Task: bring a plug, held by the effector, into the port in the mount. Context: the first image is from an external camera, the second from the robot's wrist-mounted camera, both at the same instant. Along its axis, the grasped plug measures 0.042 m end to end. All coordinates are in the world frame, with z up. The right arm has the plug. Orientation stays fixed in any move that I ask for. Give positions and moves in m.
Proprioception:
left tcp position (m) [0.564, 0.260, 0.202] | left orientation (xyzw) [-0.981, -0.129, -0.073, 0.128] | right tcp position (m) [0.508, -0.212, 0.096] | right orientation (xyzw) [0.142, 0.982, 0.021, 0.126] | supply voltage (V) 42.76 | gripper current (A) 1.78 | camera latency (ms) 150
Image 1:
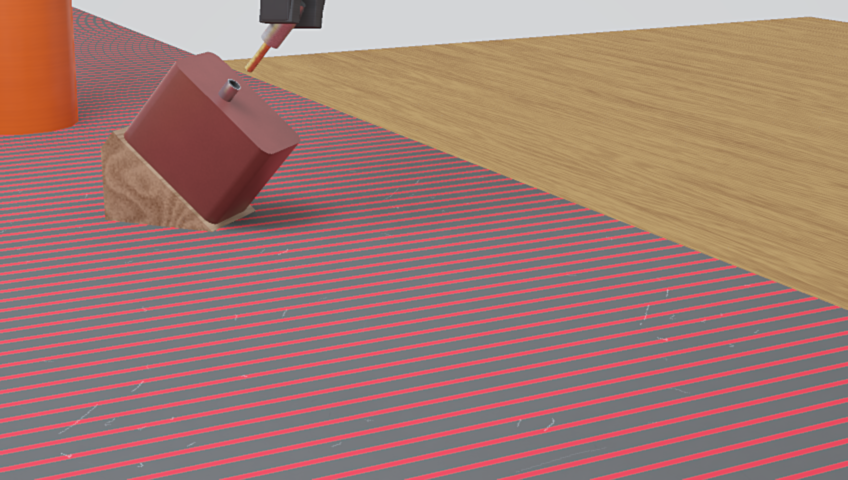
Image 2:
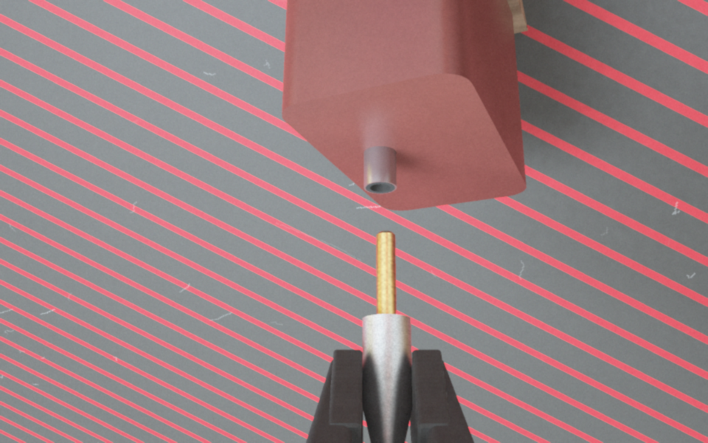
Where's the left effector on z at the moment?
0.202

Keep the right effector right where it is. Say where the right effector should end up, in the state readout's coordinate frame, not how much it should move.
[0.508, -0.212, 0.096]
